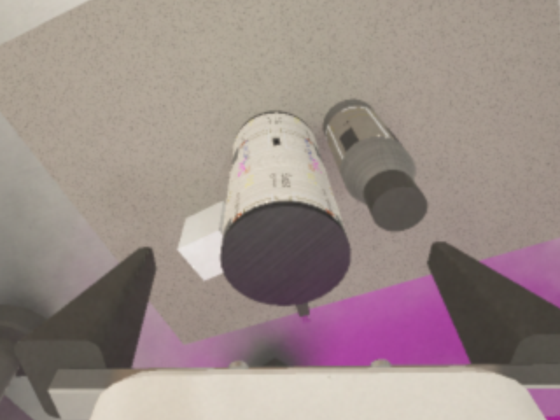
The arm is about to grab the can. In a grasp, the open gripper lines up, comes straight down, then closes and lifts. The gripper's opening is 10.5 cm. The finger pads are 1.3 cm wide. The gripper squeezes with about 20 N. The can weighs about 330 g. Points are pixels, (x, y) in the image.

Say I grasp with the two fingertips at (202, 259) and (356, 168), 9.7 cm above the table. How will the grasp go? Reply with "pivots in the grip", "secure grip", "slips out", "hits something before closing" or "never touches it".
secure grip
